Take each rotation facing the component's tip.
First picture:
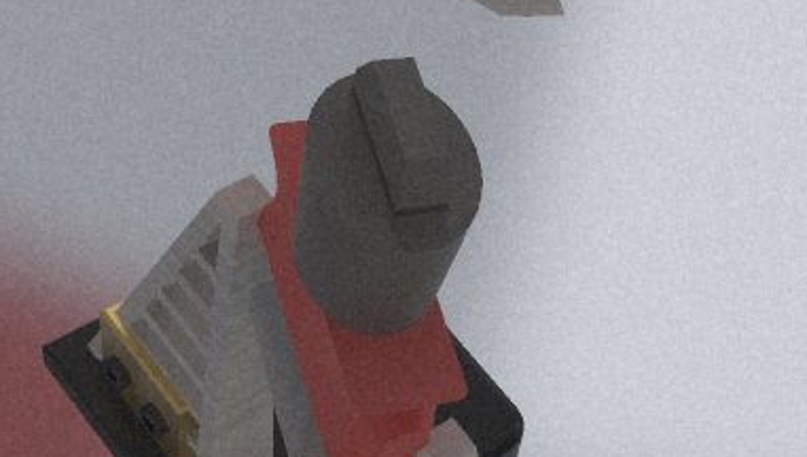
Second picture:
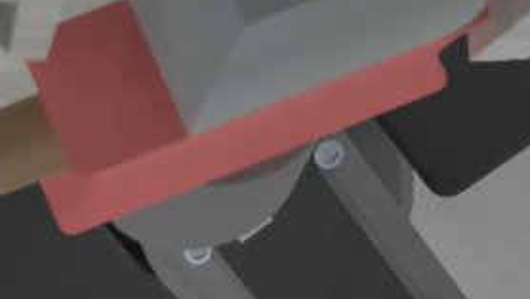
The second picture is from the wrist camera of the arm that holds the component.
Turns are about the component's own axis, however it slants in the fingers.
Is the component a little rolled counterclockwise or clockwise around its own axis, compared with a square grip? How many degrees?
Clockwise, 20°
